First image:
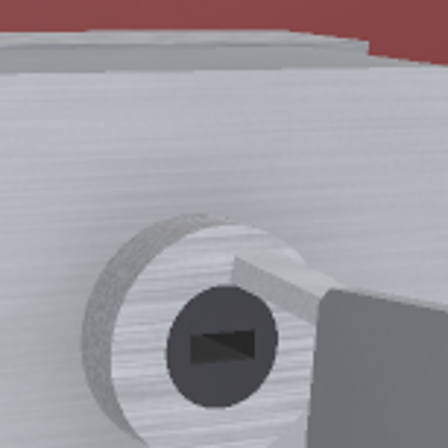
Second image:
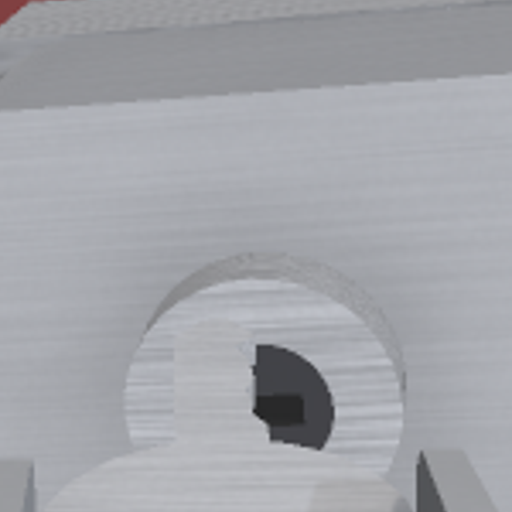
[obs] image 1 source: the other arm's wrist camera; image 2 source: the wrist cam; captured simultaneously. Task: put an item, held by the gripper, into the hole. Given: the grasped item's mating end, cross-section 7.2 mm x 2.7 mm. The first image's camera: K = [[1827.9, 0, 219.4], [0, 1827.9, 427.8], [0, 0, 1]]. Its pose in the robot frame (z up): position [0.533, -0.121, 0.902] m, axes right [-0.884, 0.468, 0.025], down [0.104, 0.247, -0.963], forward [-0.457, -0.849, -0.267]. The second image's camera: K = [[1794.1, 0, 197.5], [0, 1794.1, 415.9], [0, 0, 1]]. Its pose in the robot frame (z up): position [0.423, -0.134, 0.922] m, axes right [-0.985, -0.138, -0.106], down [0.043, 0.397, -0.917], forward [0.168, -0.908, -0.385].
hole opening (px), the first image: (222, 347)
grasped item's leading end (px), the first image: (243, 259)
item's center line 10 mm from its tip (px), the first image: (305, 290)
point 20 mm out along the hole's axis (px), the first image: (321, 391)
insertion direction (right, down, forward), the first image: [-0.47, -0.25, 0.85]
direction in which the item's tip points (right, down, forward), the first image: [-0.58, -0.36, 0.73]
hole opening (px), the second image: (262, 411)
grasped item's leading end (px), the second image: (215, 333)
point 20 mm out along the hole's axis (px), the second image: (236, 508)
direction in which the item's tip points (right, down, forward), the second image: [-0.02, -0.51, 0.86]
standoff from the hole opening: 8 mm
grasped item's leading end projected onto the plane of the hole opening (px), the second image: (226, 302)
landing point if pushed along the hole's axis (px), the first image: (206, 246)

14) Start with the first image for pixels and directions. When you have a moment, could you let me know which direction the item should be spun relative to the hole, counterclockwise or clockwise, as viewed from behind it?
Counterclockwise

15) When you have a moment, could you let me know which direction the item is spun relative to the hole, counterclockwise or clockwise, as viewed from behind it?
Clockwise

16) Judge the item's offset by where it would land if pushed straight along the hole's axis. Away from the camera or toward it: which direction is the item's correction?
Away from the camera.

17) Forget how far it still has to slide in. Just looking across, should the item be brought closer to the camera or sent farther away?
farther away

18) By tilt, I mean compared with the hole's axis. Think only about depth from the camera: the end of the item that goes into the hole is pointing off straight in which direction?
Toward the camera

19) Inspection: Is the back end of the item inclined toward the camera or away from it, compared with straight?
The back end is inclined 11° away from the camera.

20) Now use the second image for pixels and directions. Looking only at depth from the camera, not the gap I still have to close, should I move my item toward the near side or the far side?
Toward the far side.

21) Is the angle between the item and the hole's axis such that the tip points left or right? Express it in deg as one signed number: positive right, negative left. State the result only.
-10

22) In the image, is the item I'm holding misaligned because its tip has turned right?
No
